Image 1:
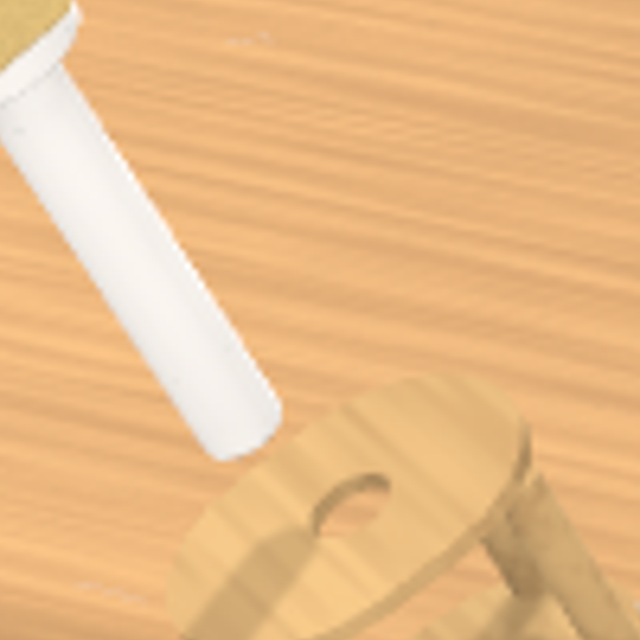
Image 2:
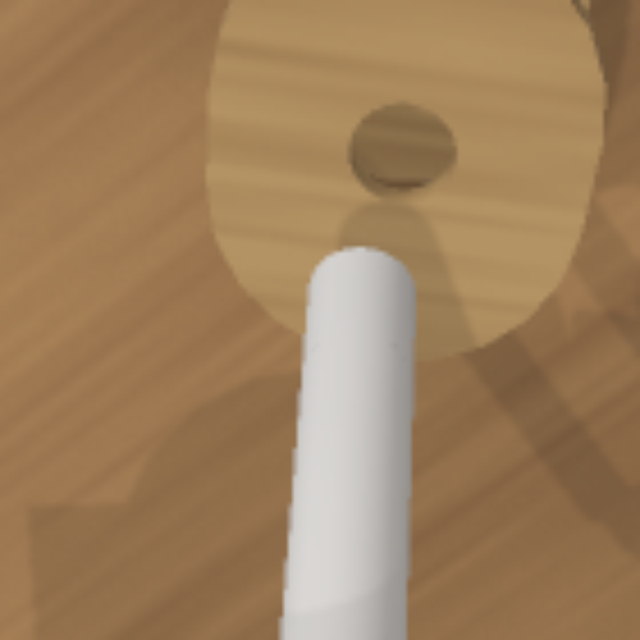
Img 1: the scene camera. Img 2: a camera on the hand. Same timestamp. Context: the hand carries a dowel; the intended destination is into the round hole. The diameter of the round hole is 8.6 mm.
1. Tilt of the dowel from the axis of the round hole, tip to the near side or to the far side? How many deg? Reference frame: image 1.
Near side, 0.1 degrees

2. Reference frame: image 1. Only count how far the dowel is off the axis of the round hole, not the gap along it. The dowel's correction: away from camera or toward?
Toward the camera.

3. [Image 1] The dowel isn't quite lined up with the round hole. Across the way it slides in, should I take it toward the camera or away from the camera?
toward
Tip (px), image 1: x=245, y=431
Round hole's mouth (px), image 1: x=349, y=506
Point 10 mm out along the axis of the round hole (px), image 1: x=301, y=430
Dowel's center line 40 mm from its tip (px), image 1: x=37, y=113
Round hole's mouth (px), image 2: x=403, y=154
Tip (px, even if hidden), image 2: x=362, y=291
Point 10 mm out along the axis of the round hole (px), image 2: x=400, y=232
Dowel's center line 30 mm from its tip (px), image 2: x=347, y=572
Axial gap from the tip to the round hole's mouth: 12.0 mm
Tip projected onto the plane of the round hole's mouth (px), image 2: x=367, y=196
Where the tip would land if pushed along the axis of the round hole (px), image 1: x=304, y=522
